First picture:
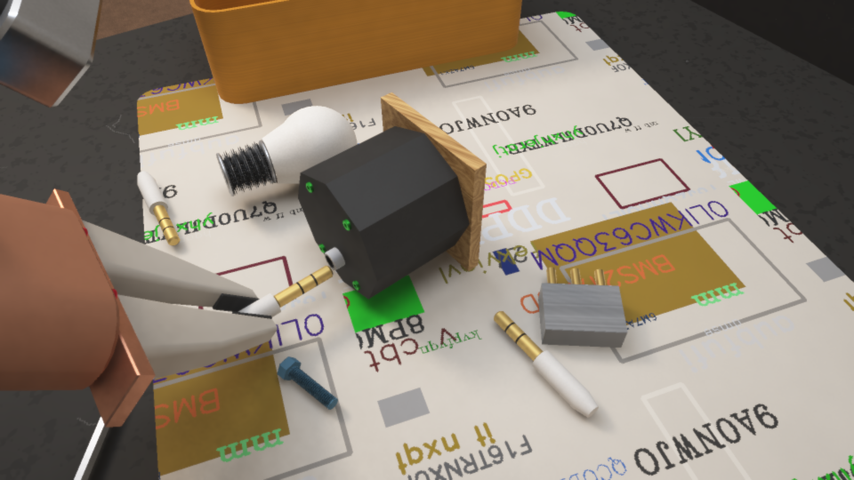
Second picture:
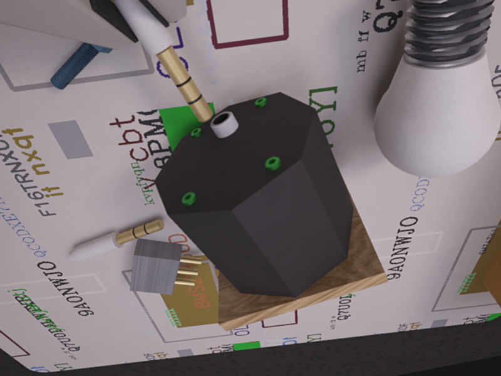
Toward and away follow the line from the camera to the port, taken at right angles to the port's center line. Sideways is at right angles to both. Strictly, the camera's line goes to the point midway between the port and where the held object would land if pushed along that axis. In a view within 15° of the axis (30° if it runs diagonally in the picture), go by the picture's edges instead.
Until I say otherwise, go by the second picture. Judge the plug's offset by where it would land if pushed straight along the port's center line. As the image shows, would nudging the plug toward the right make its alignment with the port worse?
No
